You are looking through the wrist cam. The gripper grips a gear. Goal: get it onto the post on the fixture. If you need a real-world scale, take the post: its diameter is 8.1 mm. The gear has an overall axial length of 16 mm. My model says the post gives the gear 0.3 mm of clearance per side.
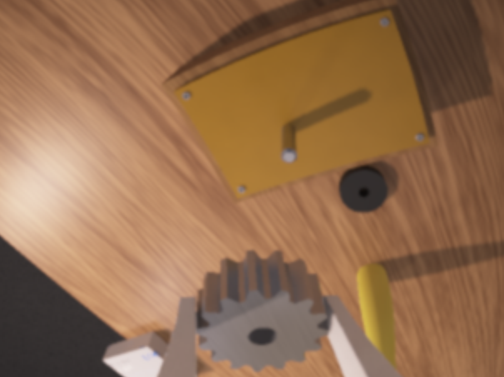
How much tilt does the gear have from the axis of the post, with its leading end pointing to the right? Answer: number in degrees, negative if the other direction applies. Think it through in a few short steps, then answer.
Leading end at [259, 296]
10 mm back along its center line: [261, 320]
If it were straight, that would be at [256, 320]
The difference has a component of 4.7 px to the right
At about 3.27 px/mm, that's 4.7 / 3.27 = 1.4 mm
Its back end leans asin(1.4 / 10) = 8° that way, so its leading end points to the left
Answer: -8
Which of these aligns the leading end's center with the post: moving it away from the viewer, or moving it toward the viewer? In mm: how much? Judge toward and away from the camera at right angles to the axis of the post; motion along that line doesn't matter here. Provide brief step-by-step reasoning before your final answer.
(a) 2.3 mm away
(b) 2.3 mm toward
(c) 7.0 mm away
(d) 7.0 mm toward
Leading end at [259, 296], post at [289, 157]
Gap along the axis ≈ 88.3 mm
Pushed straight on, it lands at [271, 168]
Its miss has a component of 12.4 px away from the viewer
Scale that way ≈ 1.78 px/mm
Offset = 12.4 / 1.78 = 7.0 mm
Answer: d
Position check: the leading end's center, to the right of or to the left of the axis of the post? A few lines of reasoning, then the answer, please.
Leading end at [259, 296], post at [289, 157]
Gap along the axis ≈ 88.3 mm
Pushed straight on, it lands at [271, 168]
Its miss has a component of 17.2 px to the left
Scale that way ≈ 2.03 px/mm
Offset = 17.2 / 2.03 = 8.5 mm
Answer: Left
